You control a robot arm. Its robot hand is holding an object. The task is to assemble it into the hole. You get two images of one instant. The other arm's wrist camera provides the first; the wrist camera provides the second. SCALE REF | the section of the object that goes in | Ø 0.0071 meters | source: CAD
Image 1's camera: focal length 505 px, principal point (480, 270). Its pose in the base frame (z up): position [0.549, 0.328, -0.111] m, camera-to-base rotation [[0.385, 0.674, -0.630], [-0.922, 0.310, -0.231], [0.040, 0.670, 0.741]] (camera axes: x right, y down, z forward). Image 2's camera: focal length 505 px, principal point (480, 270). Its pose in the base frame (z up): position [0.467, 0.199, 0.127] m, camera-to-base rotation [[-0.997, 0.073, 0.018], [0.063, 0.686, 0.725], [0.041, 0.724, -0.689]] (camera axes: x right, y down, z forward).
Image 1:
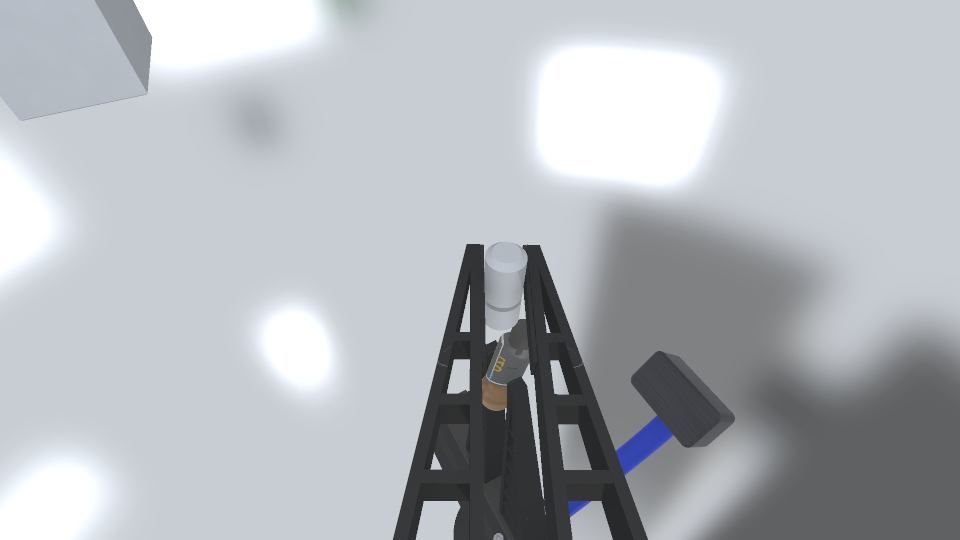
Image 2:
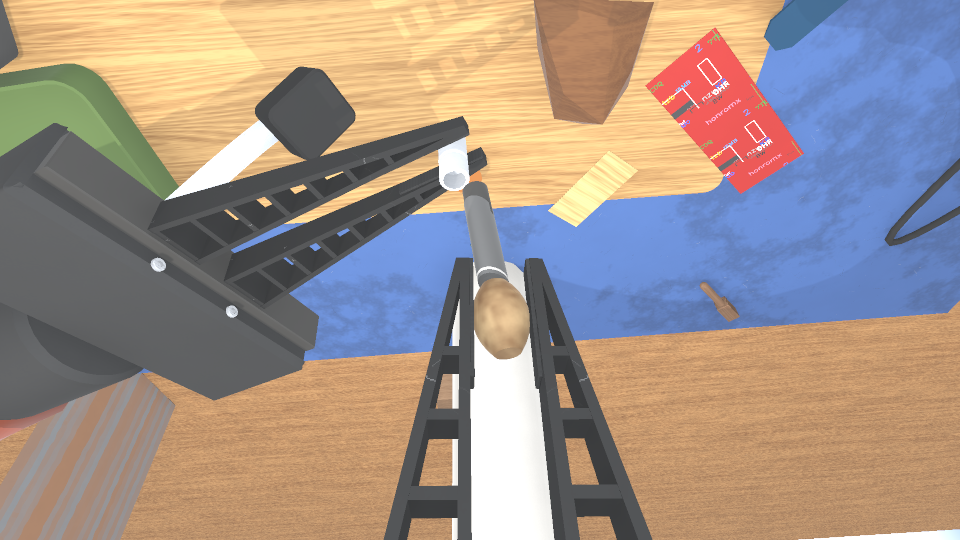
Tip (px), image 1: (524, 327)
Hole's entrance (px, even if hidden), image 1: (500, 316)
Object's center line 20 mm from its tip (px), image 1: (510, 361)
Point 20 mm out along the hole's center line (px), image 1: (495, 357)
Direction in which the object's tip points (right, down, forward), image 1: [0.18, -0.64, -0.75]
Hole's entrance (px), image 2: (454, 180)
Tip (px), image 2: (474, 189)
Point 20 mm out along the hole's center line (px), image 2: (457, 224)
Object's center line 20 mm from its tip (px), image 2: (486, 247)
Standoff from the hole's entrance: 20 mm
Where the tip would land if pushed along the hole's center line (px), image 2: (470, 146)
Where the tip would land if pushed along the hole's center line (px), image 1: (531, 286)
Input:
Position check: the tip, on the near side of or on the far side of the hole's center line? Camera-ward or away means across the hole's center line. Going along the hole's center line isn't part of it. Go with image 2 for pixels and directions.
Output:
Near side
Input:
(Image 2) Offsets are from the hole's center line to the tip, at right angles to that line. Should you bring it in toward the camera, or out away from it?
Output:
Out away from it
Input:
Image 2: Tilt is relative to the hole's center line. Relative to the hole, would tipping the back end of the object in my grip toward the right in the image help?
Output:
No
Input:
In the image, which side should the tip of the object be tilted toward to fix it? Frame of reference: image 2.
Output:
Right
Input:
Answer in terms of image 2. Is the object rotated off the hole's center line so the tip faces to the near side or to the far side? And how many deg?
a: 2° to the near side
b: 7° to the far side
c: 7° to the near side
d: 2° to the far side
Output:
c
